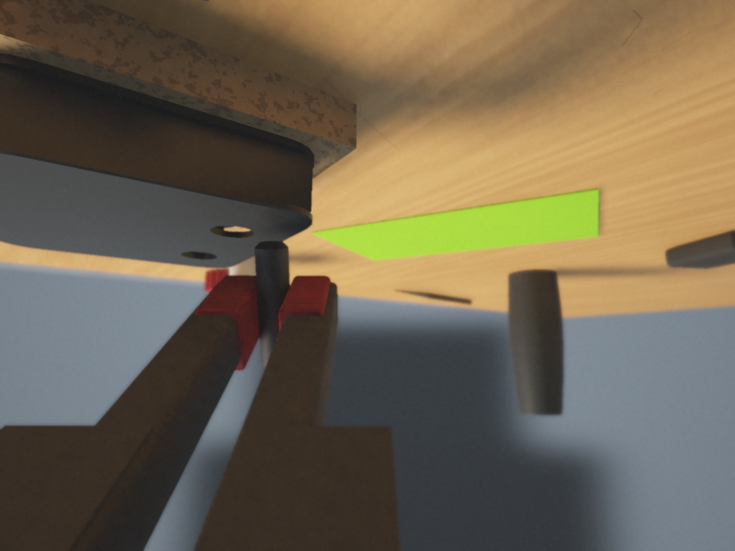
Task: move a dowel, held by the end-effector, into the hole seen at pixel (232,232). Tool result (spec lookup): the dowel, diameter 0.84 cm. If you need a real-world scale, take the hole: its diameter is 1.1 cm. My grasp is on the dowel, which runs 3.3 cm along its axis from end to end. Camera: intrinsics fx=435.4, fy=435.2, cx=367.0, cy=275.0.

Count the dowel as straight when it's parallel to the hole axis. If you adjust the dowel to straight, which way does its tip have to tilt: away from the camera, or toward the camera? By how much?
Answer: Away from the camera, 21 degrees
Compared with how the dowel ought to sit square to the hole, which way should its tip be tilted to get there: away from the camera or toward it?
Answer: Away from the camera
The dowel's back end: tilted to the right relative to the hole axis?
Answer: Yes
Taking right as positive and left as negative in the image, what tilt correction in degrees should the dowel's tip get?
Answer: 6°
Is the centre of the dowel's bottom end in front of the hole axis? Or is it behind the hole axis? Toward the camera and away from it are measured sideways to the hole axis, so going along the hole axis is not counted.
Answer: In front
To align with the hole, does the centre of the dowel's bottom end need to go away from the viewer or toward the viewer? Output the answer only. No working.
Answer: Away
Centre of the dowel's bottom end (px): (271, 242)
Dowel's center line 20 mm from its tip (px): (275, 319)
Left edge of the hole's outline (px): (210, 230)
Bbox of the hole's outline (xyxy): [210, 225, 254, 237]
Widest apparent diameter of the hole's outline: 44 px
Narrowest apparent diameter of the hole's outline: 11 px
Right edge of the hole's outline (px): (254, 233)
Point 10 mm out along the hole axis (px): (230, 269)
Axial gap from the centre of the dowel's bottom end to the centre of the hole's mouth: 3.6 mm
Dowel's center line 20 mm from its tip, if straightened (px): (267, 322)
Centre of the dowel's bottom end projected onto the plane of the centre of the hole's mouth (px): (271, 228)
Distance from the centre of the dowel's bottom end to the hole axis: 11.7 mm
